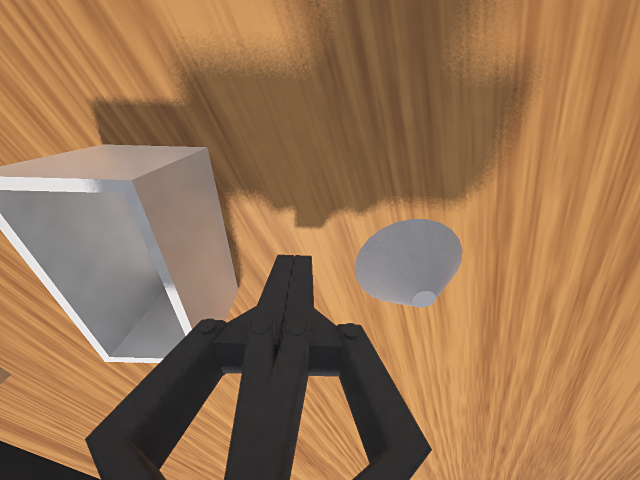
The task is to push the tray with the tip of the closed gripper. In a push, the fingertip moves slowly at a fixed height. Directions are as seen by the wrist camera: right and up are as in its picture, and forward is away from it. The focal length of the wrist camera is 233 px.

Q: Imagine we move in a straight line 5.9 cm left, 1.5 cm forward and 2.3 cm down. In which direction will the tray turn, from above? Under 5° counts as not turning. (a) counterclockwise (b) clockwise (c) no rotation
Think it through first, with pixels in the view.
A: The push goes from (294, 268) to (183, 309).
In the view, it goes mostly left.
The center of mass is at (160, 252). Projected to the push's height, it's at (144, 266).
The push's line passes below the center of mass.
Pushing left, below the center of mass, turns it clockwise.
Answer: b
